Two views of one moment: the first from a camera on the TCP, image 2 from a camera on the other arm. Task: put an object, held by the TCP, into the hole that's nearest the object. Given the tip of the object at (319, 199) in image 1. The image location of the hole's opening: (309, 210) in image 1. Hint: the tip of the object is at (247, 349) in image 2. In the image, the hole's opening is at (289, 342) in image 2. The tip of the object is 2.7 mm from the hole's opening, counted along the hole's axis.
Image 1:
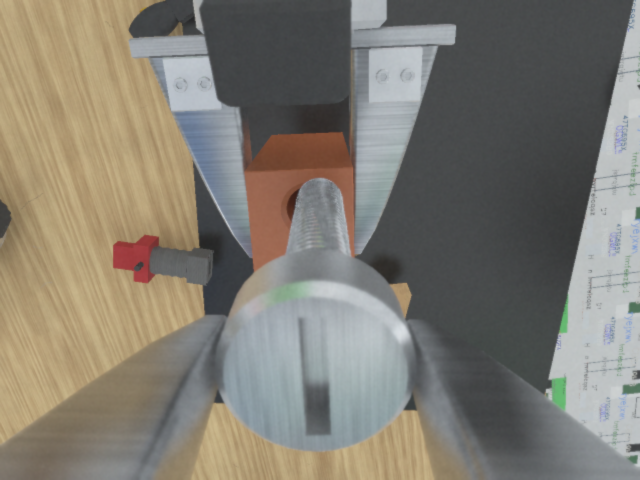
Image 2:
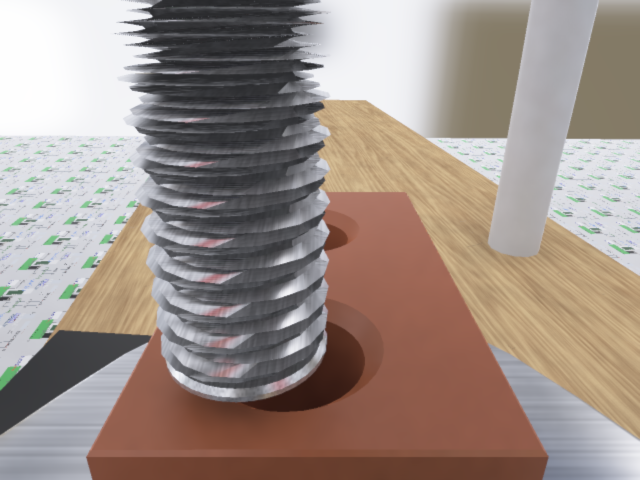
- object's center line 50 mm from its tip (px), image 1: (318, 251)
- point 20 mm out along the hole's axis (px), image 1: (307, 228)
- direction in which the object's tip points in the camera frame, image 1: [0.01, -0.34, 0.94]
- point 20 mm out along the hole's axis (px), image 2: (284, 165)
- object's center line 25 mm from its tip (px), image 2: (228, 84)
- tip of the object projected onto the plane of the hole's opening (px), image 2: (249, 371)
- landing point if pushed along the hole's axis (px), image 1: (319, 197)
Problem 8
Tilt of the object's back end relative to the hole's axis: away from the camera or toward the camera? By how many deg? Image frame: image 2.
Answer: 0°
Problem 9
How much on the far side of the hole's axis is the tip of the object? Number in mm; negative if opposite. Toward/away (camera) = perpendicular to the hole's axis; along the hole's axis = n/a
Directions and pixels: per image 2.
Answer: -4
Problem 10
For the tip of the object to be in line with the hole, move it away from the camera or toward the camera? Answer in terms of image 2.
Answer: away
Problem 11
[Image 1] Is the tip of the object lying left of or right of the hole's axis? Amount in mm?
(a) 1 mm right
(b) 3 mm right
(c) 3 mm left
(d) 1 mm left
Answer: b
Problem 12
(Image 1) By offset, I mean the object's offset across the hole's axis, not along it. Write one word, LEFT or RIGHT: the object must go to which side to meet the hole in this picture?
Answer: LEFT
